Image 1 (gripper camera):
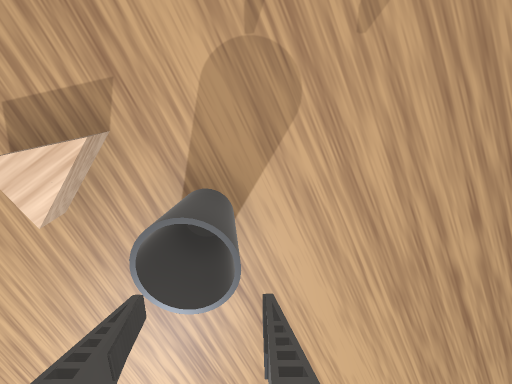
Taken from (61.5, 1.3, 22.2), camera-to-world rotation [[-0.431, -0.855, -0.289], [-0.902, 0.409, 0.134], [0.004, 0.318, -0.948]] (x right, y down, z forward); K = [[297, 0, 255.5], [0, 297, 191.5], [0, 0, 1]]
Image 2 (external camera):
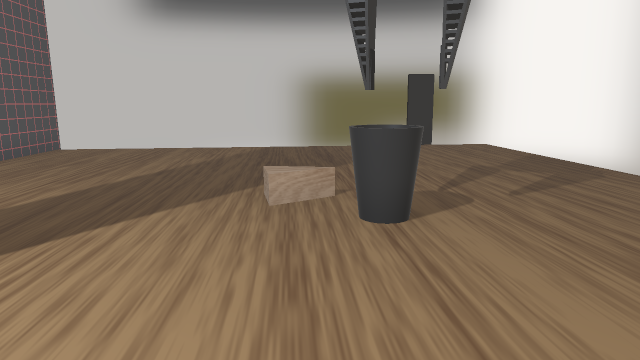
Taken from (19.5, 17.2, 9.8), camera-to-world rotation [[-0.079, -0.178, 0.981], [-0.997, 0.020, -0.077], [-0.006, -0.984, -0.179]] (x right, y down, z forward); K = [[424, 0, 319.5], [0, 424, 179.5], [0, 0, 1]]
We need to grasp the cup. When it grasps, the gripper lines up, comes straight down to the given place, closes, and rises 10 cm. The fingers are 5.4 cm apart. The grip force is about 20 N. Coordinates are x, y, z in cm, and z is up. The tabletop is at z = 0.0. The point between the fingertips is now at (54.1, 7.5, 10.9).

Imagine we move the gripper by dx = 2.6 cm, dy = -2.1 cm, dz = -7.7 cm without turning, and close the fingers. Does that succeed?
No
